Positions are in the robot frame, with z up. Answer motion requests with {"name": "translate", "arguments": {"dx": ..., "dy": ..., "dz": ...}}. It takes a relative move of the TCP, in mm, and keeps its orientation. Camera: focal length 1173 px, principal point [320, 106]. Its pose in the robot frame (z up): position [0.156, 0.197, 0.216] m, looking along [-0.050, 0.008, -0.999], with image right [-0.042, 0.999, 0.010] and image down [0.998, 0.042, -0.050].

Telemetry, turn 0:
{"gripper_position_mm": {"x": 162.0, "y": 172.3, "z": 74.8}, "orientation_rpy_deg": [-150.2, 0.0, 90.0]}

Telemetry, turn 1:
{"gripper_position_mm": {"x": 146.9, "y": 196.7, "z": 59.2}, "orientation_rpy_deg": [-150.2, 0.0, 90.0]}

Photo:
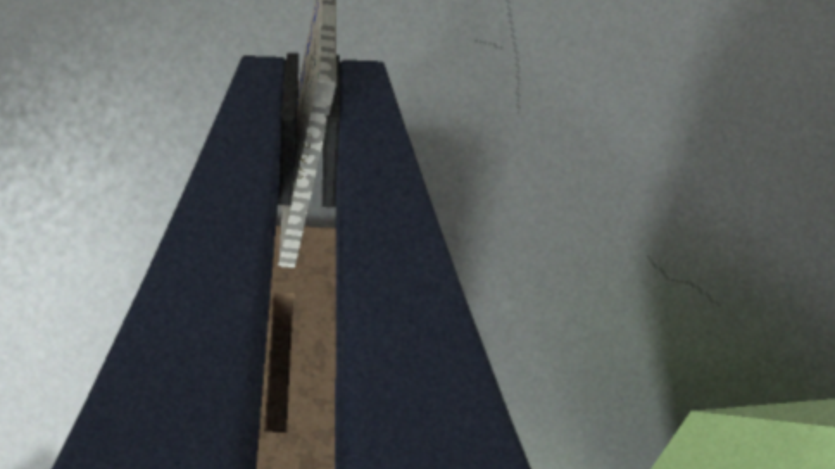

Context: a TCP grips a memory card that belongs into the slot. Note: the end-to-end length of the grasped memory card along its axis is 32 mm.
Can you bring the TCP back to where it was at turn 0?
{"name": "translate", "arguments": {"dx": 15.1, "dy": -24.4, "dz": 15.6}}

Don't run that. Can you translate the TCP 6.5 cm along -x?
{"name": "translate", "arguments": {"dx": -65.0, "dy": 0.0, "dz": 0.0}}
